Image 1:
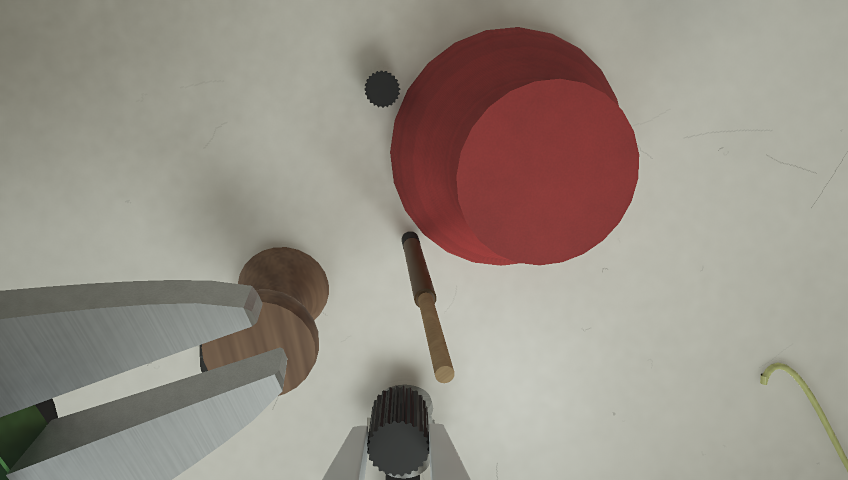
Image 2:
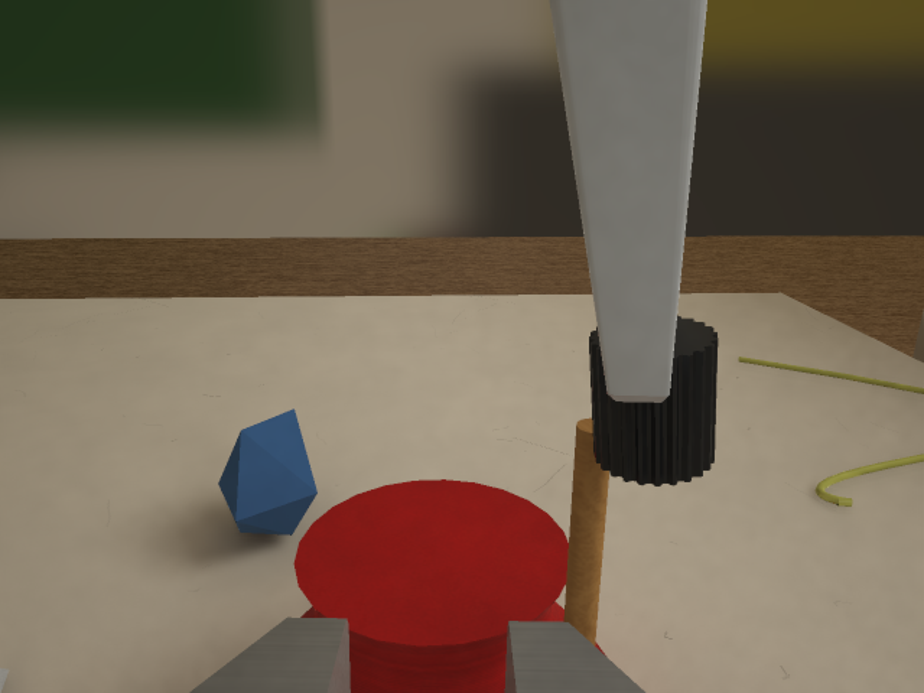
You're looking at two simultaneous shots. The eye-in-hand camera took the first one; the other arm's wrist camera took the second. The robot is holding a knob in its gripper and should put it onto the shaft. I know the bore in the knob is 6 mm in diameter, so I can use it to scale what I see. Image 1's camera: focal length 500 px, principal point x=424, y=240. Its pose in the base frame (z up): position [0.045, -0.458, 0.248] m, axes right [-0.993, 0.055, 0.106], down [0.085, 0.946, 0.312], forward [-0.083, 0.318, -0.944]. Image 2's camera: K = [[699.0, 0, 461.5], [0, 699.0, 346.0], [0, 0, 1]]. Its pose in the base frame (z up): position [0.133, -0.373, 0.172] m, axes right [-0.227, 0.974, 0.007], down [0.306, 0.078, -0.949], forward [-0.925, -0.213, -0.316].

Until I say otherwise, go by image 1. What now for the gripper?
Tilt the knob's tail end 4° right and 6° away from the camera, pivoting on its leading end. Shift the knob 14.4 mm right and 7.0 mm toward the camera. Then push it straight on.
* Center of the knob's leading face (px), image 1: x=399, y=410
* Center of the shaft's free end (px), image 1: x=444, y=374
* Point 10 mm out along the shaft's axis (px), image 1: x=450, y=395
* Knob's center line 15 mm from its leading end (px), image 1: x=398, y=443
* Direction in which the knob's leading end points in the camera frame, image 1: [-0.02, -0.22, 0.97]
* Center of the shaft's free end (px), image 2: x=594, y=425
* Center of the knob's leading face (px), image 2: x=653, y=454
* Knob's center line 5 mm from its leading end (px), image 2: x=652, y=421
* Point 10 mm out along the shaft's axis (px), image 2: x=599, y=366
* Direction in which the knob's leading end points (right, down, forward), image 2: [0.11, 0.93, 0.36]
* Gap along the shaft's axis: 2.9 mm
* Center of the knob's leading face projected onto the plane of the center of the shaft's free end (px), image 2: x=651, y=473
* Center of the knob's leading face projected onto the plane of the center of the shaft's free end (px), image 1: x=399, y=404

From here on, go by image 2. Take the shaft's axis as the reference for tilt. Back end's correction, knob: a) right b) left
a

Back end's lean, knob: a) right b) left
b
